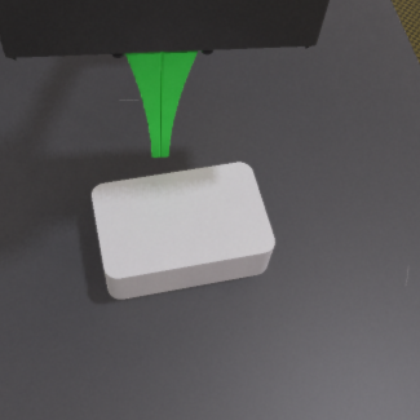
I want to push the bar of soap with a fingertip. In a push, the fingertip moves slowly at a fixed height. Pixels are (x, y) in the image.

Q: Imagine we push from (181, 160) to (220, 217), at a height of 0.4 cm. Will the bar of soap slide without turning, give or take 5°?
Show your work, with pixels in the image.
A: In the image, it goes mostly down.
The center of mass is at (181, 229). Projected to the push's height, it's at (180, 237).
The push's line passes right of the center of mass.
Pushing down, right of the center of mass, turns it clockwise.
Answer: No.
